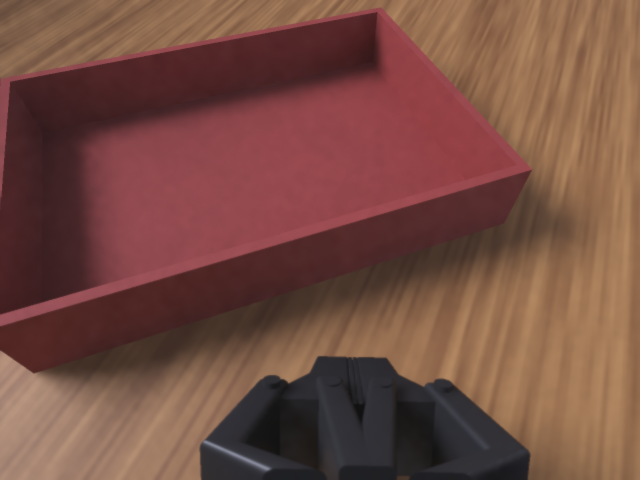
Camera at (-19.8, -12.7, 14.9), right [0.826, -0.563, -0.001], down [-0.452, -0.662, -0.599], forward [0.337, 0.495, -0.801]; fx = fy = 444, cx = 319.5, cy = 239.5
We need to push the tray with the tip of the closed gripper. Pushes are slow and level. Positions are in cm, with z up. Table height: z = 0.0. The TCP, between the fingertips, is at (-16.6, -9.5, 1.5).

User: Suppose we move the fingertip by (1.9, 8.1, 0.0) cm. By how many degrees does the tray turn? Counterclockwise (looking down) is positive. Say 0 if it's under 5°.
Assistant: 0

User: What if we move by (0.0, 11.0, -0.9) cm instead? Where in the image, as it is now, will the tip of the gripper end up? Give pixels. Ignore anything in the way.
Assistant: (200, 188)

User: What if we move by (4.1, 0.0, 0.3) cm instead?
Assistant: (453, 314)

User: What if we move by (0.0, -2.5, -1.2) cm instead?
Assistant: (398, 471)

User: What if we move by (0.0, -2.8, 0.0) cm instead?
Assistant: (413, 474)

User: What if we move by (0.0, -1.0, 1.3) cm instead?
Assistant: (377, 403)

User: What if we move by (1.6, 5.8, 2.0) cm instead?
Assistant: (289, 203)
